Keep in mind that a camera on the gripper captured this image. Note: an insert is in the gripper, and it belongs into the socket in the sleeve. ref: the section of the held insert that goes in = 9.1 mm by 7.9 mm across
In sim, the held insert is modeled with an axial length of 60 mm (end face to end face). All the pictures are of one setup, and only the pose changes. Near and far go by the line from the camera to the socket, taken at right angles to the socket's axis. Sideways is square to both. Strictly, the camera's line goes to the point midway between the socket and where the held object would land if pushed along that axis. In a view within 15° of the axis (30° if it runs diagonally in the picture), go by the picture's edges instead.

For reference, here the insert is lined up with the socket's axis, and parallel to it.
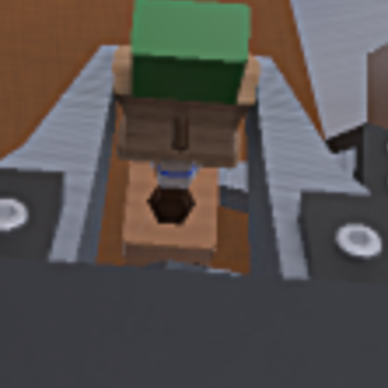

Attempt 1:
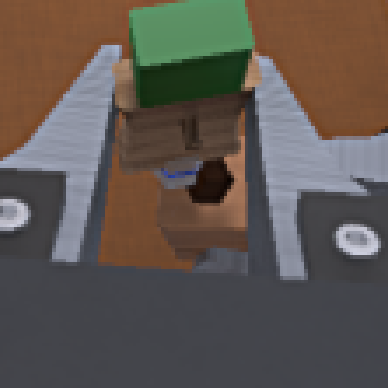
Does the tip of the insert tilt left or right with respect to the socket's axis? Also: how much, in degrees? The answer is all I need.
Left, 9°

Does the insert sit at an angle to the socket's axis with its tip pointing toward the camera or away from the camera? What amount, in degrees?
Away, 7°

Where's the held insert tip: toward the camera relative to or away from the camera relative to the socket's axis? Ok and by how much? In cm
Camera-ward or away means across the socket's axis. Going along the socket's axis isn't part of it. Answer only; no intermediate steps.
Away, 0.26 cm

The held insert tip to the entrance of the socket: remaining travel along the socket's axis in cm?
0.54 cm

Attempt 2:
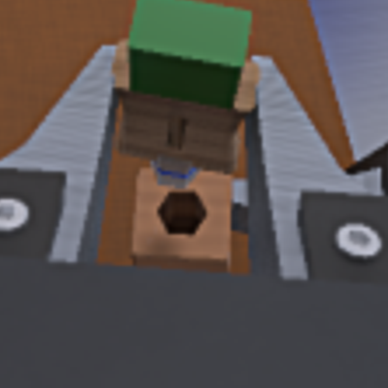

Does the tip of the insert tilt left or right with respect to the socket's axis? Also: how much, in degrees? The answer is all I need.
Left, 3°

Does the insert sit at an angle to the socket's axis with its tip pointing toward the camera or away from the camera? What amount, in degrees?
Away, 7°

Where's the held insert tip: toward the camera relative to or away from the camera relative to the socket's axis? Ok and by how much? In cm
Away, 0.21 cm

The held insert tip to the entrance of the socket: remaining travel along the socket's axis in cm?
1.59 cm

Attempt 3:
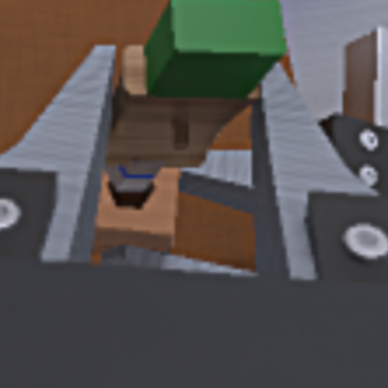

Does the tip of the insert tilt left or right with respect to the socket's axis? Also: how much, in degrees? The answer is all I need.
Left, 13°

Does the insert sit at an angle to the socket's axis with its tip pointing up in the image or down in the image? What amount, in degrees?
Down, 2°

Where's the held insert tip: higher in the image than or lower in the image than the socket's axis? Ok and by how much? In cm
Lower, 0.27 cm

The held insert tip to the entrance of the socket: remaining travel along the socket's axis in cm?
Can't tell exactly from nearly end-on: probably 0.60 to 2.70 cm. A side view would settle it.

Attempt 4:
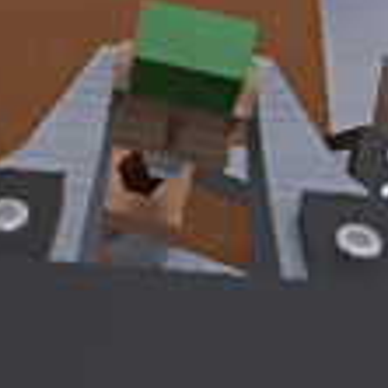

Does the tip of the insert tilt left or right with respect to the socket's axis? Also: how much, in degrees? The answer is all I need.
Left, 1°

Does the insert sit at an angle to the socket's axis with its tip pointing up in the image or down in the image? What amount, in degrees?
Up, 2°

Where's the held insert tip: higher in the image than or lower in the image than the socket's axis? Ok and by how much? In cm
Lower, 0.07 cm

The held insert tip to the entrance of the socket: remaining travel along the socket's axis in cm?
Can't tell exactly from nearly end-on: probably 0.00 to 1.80 cm. A side view would settle it.

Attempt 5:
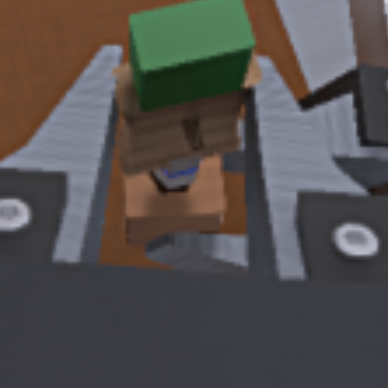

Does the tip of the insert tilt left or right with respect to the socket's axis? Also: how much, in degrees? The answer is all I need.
0°

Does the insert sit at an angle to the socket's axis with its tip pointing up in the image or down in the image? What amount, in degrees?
0°

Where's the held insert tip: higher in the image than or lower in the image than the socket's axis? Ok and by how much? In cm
Lower, 0.14 cm

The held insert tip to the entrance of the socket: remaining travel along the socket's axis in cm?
0.73 cm

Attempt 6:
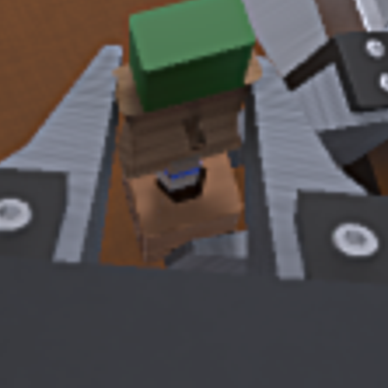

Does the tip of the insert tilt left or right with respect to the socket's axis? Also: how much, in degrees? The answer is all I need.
0°

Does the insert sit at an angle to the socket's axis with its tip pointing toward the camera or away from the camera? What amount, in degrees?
0°

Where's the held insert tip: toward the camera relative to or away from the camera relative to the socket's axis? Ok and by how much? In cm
Away, 0.08 cm

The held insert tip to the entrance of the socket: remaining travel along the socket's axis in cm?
0.27 cm

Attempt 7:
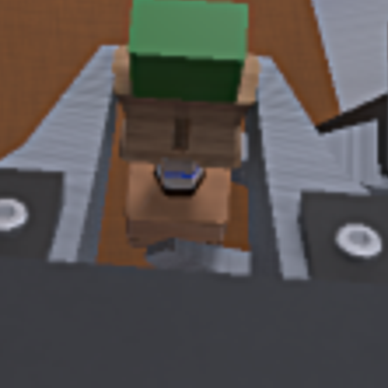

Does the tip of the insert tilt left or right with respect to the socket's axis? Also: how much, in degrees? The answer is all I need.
0°

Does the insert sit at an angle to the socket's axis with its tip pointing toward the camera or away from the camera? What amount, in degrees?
0°

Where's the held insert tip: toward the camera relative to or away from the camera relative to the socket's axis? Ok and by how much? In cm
0.00 cm

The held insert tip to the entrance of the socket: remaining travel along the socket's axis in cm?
0.32 cm
